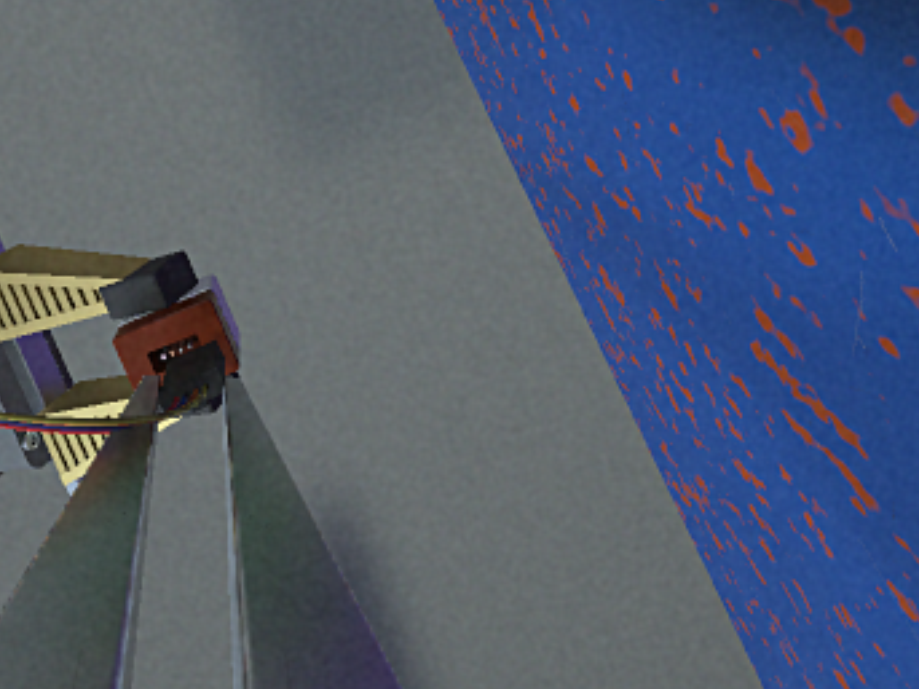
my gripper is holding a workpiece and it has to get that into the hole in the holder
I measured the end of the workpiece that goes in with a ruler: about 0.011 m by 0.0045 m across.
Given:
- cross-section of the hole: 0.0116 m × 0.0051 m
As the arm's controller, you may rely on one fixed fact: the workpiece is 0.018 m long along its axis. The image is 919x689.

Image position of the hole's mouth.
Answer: (176, 354)
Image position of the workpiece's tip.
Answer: (196, 359)
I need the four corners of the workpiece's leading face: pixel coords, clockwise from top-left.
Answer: (167, 360), (216, 338), (225, 358), (177, 379)
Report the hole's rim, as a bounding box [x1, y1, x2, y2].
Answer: [146, 333, 205, 375]
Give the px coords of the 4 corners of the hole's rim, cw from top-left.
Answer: (146, 353), (196, 333), (205, 354), (155, 375)
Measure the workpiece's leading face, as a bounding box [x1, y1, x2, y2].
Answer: [167, 338, 225, 379]
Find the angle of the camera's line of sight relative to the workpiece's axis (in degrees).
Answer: 20
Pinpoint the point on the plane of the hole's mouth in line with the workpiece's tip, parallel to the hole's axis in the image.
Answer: (197, 351)
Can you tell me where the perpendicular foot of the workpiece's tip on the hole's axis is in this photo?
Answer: (174, 361)
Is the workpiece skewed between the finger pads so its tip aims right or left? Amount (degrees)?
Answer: 3° right
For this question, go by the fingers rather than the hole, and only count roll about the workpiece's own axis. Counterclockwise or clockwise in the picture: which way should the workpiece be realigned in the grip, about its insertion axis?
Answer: clockwise
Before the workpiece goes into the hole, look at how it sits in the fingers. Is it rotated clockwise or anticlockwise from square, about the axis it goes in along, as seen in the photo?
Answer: It's rotated anticlockwise from square.
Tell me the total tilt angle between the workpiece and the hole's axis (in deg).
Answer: 0
